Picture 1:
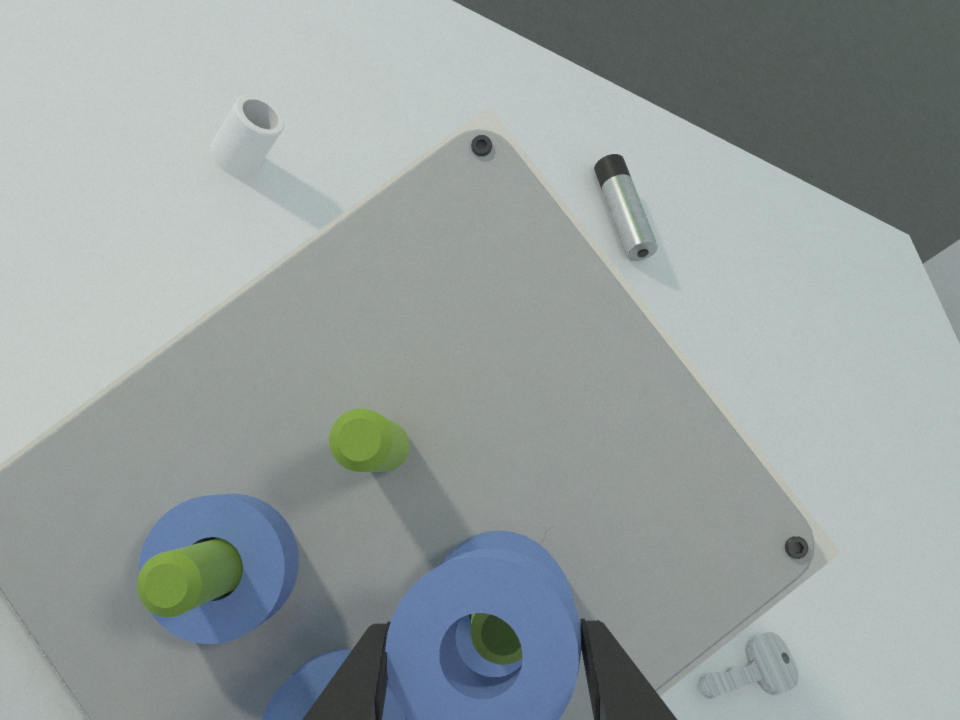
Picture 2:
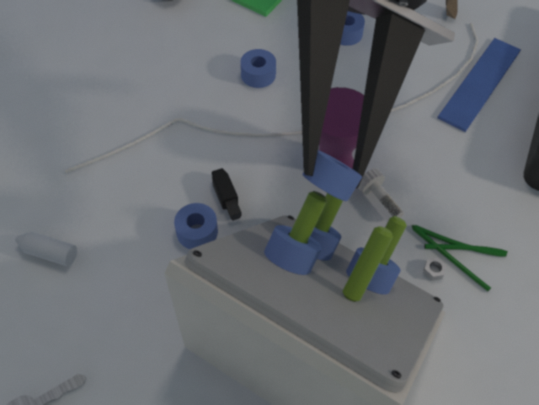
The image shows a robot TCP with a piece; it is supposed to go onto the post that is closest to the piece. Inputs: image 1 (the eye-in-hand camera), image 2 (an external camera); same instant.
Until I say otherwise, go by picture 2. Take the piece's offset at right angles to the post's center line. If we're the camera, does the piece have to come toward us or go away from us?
toward us
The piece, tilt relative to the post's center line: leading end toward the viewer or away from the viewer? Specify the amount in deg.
Toward, 5°
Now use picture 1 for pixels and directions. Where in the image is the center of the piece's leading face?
x=493, y=637
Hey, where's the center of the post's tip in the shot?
x=503, y=633
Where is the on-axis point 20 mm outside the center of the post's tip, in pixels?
x=505, y=656
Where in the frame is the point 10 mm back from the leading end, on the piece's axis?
x=485, y=649
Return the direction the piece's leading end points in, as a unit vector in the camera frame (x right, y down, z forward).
[0.13, 0.11, 0.99]
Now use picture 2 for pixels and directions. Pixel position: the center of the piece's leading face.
x=324, y=187
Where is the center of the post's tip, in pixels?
x=319, y=194
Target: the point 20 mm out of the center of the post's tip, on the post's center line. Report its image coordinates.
x=335, y=160
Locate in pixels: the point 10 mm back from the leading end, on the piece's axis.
x=334, y=171
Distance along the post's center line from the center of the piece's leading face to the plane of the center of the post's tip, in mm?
4.3 mm
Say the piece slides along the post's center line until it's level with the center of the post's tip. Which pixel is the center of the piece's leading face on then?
x=321, y=194
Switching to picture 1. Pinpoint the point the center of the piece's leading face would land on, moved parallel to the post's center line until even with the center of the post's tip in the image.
x=493, y=633
